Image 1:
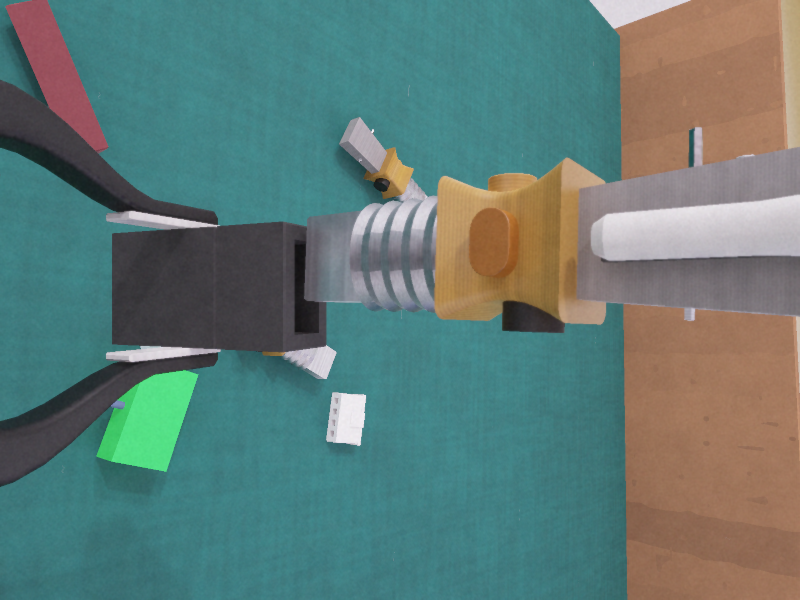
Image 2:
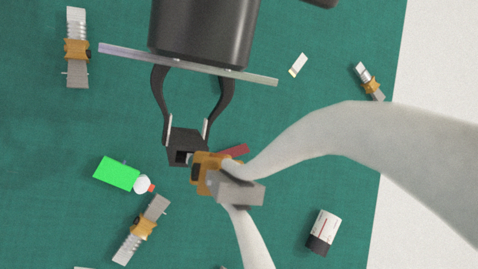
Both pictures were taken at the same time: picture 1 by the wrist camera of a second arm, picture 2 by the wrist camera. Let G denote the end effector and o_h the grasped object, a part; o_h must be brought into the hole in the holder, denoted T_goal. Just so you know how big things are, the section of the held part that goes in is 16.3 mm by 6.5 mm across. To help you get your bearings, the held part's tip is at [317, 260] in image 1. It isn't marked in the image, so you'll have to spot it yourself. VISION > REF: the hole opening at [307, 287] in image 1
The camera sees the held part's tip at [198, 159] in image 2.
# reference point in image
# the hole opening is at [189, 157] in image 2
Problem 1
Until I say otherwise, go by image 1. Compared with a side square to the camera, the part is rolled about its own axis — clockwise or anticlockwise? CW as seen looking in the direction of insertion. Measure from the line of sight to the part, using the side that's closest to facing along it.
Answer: Clockwise

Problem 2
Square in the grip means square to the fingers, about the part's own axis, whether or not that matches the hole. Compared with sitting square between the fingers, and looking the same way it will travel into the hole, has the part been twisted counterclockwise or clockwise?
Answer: clockwise

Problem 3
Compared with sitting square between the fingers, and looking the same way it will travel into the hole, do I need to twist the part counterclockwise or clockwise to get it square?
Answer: counterclockwise

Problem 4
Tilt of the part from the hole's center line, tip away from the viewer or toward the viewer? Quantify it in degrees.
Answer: Away, 12.9°
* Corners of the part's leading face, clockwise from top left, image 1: [307, 219], [329, 224], [326, 300], [304, 298]
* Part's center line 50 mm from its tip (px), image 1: [558, 247]
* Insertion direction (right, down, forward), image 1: [-0.91, 0.00, 0.42]
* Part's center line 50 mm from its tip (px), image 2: [218, 175]
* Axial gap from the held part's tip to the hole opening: 2.6 mm
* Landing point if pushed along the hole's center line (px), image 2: [197, 157]
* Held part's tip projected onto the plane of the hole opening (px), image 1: [306, 260]

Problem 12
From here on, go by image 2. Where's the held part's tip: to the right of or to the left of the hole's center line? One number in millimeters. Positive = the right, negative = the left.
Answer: 4.8

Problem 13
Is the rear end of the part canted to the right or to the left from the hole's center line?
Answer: Right

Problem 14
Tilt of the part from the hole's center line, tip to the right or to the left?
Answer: Left
